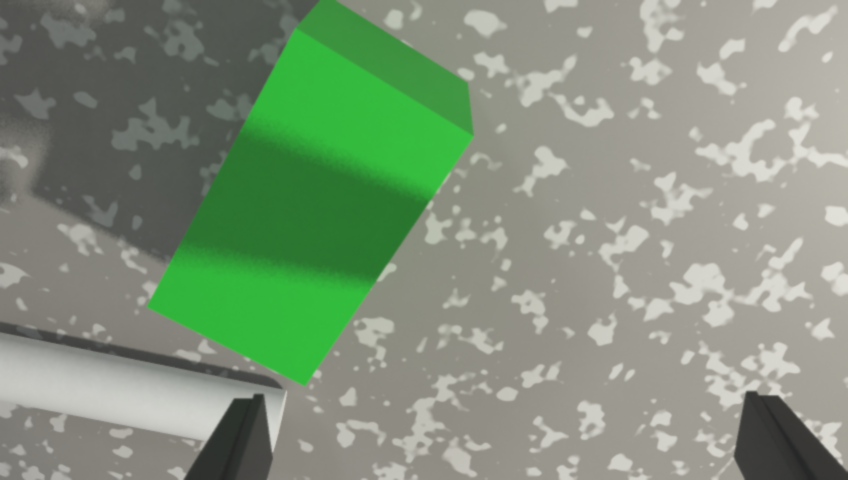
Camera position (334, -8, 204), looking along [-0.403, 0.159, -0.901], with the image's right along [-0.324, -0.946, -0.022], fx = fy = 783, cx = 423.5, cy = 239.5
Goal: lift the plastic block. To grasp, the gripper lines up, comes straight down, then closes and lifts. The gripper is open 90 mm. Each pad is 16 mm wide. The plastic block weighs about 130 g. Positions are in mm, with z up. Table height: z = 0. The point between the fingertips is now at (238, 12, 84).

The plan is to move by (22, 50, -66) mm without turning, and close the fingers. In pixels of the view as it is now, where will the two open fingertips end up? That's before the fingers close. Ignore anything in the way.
(114, 249) and (449, 245)

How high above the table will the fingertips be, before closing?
18 mm

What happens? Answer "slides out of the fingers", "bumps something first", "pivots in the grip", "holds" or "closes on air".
holds

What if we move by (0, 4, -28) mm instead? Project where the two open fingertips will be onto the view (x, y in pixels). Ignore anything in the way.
(276, 351) and (676, 348)
